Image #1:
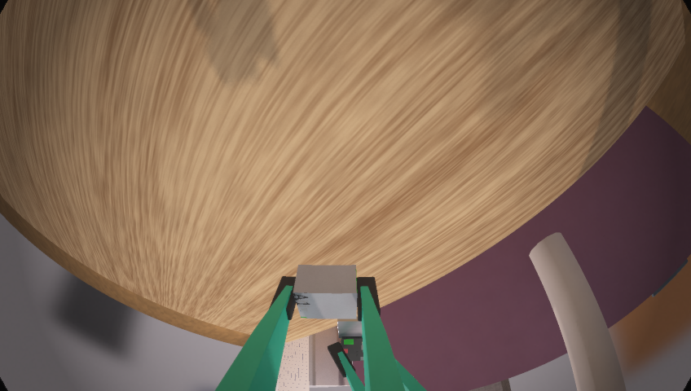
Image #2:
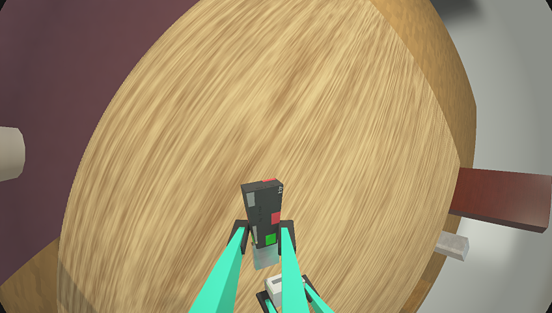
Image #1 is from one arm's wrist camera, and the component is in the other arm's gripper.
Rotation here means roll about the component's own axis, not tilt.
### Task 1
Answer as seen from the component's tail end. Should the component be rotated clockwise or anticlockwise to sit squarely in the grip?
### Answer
clockwise
